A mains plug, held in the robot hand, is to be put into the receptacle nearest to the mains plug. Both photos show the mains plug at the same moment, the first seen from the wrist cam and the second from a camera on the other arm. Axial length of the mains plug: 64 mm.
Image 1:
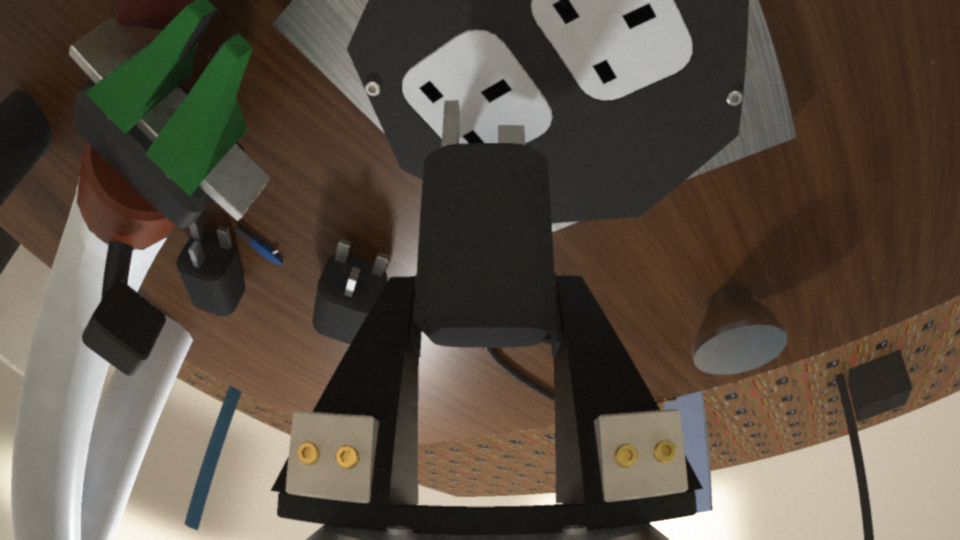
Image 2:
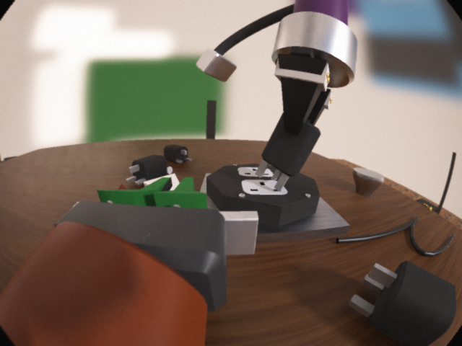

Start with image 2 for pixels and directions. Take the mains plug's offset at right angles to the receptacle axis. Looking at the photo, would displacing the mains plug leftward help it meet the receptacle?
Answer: Yes
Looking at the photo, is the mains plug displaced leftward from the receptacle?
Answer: No
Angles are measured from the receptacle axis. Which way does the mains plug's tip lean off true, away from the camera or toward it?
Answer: Away
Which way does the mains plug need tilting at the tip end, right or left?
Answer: Right
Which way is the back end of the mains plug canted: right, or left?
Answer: It's canted right.
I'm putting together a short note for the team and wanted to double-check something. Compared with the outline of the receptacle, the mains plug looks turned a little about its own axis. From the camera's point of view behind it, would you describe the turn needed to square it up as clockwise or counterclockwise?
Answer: Counterclockwise
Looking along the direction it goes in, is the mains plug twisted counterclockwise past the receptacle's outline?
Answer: No.
